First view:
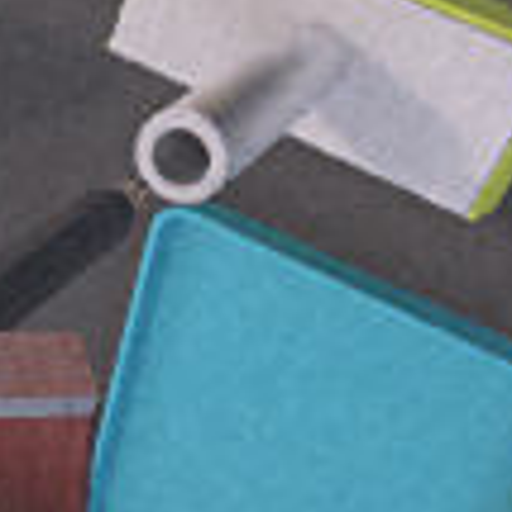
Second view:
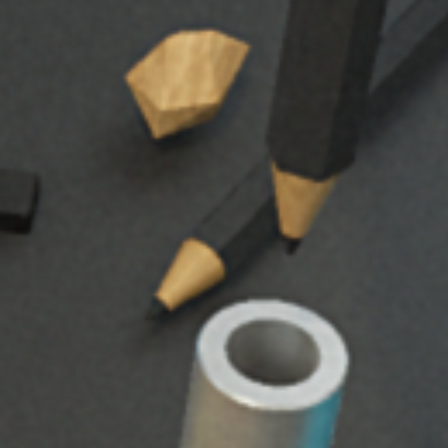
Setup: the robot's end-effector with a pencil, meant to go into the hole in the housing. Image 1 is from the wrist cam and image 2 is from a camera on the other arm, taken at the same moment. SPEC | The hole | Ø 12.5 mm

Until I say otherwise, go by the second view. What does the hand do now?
It's lined up and straight, so push it straight in.

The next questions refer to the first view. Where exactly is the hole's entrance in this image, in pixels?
(180, 157)

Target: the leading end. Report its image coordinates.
(146, 183)

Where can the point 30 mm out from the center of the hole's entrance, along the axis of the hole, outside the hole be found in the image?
(115, 207)

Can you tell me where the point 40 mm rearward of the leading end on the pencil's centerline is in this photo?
(46, 259)

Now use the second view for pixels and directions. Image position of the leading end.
(289, 252)

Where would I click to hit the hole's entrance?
(273, 352)

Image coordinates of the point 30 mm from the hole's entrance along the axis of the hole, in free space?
(307, 172)

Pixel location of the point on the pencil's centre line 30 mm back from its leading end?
(327, 56)

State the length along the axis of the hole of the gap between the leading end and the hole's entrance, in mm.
16.9 mm

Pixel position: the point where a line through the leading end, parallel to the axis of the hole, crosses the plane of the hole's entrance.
(270, 351)

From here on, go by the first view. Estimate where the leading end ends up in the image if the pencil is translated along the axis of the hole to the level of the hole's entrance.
(181, 156)
